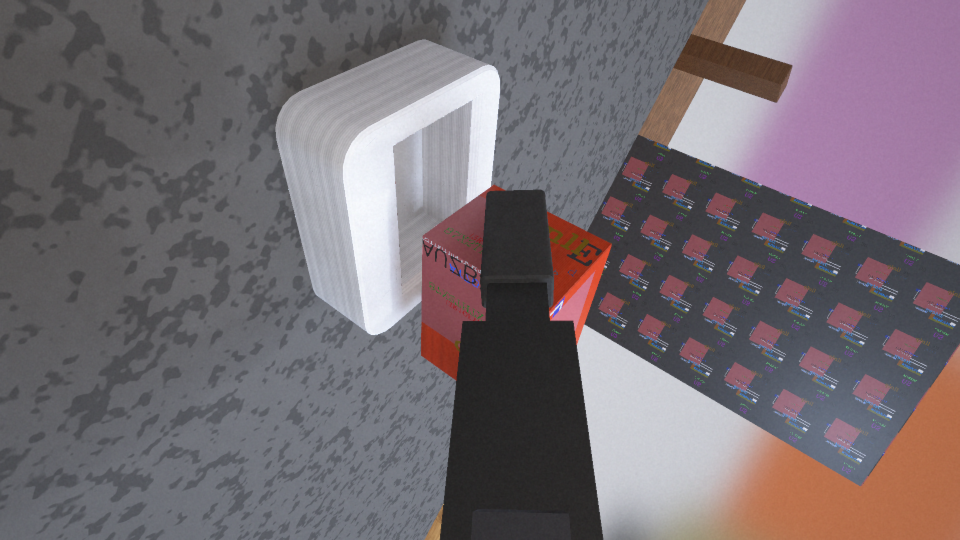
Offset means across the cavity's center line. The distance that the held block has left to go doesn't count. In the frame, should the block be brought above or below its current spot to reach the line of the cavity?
Above
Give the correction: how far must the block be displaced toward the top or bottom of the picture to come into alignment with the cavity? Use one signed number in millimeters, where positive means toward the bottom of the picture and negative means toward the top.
-16.4 mm
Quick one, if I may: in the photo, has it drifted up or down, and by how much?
Down, 16.4 mm
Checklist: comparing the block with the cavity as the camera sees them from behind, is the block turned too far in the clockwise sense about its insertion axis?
Yes
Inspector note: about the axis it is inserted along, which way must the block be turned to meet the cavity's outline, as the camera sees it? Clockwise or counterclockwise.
counterclockwise
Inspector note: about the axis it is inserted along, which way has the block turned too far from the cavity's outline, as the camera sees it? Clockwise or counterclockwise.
clockwise
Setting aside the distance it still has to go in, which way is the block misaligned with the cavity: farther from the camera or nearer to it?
Farther
